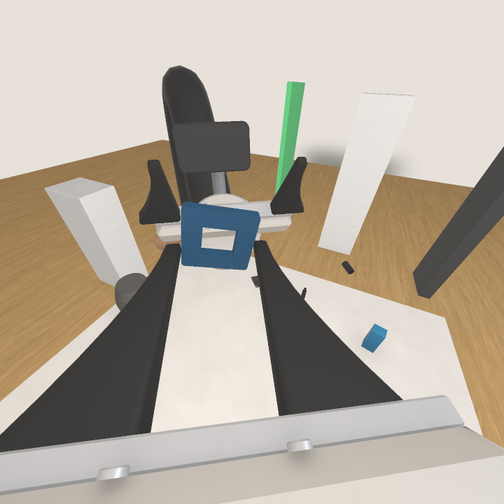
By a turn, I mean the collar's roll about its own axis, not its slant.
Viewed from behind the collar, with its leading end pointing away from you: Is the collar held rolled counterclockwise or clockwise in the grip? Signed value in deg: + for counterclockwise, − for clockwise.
-10

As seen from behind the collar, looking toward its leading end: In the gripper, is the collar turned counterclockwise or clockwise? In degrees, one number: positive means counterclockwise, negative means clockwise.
-10

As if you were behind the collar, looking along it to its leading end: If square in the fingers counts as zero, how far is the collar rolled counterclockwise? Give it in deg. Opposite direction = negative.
-10

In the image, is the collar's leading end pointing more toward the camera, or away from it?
Away

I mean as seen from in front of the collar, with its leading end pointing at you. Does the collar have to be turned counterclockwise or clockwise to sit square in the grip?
Clockwise
